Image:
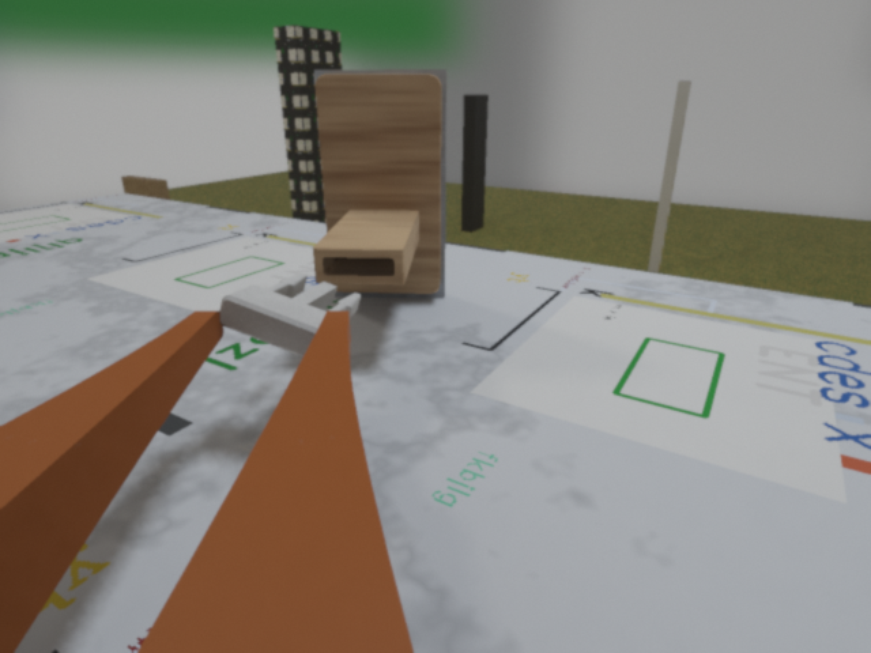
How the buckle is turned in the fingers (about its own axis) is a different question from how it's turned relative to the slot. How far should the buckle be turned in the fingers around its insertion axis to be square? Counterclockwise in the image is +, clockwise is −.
18°
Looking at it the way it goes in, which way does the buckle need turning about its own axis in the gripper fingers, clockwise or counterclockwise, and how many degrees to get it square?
18° counterclockwise
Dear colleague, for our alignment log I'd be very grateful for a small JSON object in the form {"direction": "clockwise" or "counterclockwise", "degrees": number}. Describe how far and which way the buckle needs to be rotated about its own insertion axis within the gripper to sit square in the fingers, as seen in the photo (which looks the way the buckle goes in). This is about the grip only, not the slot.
{"direction": "counterclockwise", "degrees": 18}
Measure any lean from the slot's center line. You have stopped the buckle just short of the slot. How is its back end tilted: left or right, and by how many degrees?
Left, 8°
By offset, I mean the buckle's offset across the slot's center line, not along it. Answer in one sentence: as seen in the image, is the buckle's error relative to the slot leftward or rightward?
Its error is leftward.
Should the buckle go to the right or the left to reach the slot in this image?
The right
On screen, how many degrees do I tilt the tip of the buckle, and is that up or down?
6°, up
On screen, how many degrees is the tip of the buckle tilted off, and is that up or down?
6°, down
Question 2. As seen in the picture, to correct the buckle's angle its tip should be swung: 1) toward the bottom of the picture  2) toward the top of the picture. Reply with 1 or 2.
2
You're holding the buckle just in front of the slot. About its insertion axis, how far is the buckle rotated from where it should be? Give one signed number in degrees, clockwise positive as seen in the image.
+17°
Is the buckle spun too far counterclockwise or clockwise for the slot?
Clockwise
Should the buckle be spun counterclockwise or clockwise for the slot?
Counterclockwise
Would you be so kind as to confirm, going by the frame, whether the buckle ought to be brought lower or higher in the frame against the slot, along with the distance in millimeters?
Higher, 5.8 mm
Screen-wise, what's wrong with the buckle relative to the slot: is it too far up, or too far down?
It's too far down on the screen.
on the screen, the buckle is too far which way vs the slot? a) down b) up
a
